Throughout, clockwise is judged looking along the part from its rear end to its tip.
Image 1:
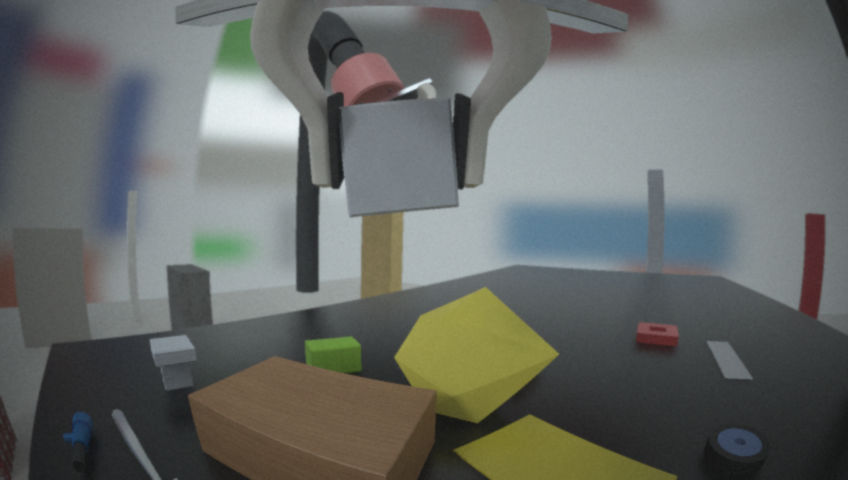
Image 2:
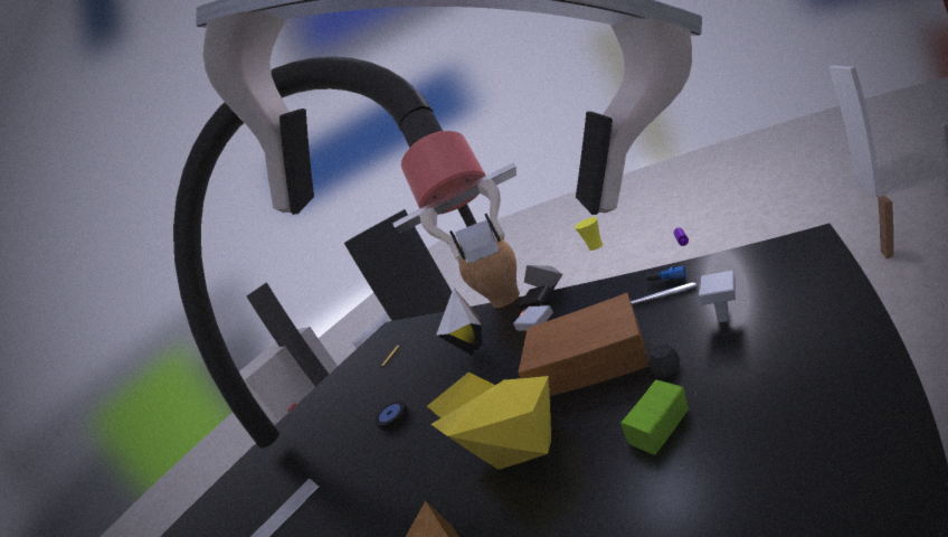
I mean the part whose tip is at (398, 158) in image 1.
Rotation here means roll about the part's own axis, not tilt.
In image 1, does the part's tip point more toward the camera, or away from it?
away
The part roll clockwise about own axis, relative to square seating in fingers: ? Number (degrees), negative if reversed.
-6
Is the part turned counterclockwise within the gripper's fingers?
yes
